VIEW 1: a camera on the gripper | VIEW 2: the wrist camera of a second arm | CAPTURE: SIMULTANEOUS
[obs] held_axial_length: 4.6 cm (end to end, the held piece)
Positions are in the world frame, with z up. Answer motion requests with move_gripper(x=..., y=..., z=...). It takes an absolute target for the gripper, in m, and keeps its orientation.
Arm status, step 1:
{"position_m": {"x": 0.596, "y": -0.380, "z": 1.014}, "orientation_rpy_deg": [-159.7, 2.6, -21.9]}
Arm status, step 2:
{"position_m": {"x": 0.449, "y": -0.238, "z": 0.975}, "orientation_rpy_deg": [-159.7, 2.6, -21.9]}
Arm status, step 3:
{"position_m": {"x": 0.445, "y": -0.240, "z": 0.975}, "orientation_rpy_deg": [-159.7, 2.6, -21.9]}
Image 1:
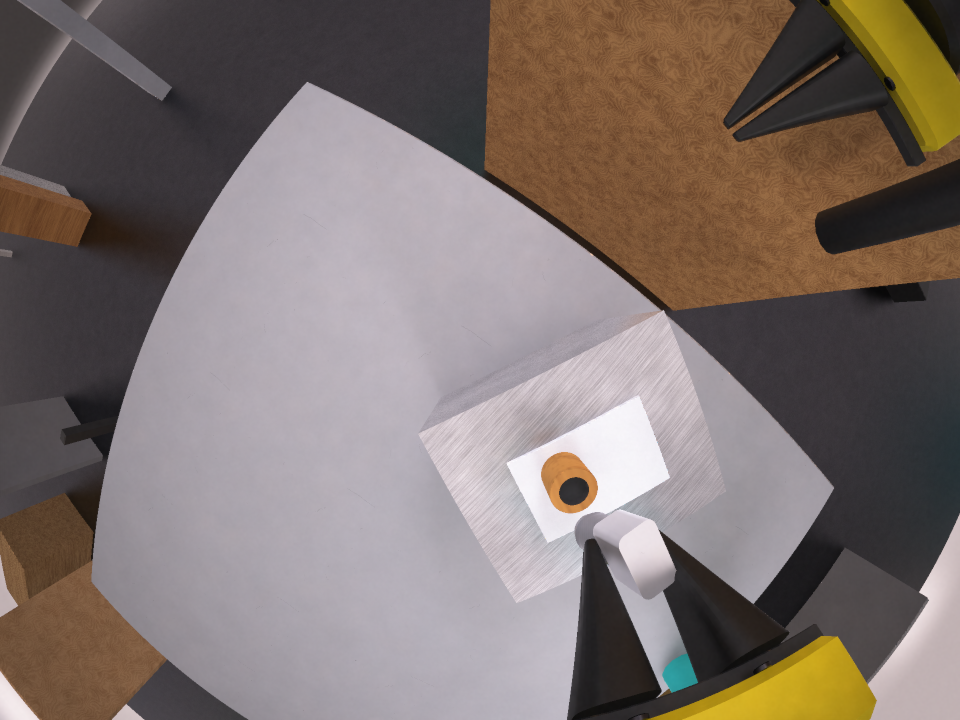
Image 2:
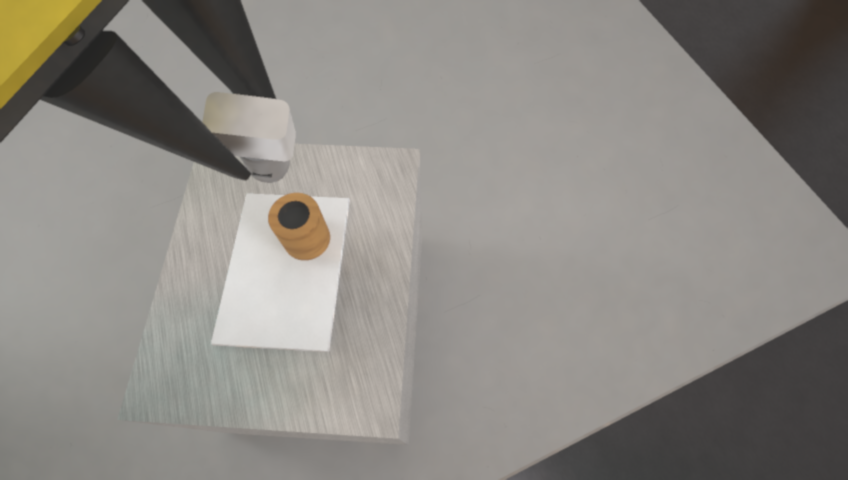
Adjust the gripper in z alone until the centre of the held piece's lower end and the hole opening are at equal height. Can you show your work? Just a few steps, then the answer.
Now at {"x": 0.445, "y": -0.240, "z": 0.975}
Move by {"x": 0.000, "y": 0.000, "z": -0.035}
x: 0.445 + 0.000 = 0.445
y: -0.240 + 0.000 = -0.240
z: 0.975 - 0.035 = 0.940
Final answer: move_gripper(x=0.445, y=-0.240, z=0.940)
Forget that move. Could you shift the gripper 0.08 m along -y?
move_gripper(x=0.445, y=-0.320, z=0.975)
